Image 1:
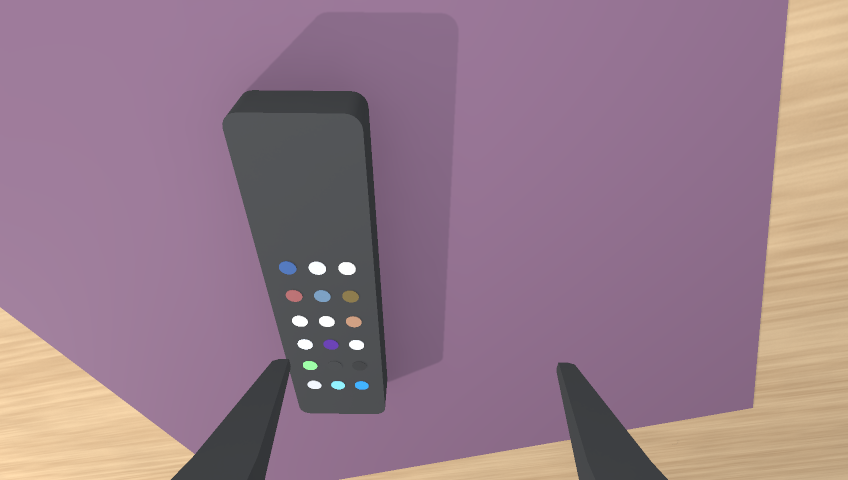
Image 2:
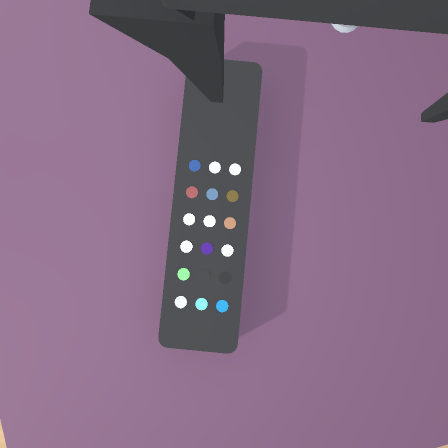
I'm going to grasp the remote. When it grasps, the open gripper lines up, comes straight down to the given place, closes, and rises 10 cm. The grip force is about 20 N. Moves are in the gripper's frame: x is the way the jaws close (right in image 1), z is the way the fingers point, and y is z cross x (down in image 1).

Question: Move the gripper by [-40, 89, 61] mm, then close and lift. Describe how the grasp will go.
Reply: It's held firmly, and lifts cleanly.
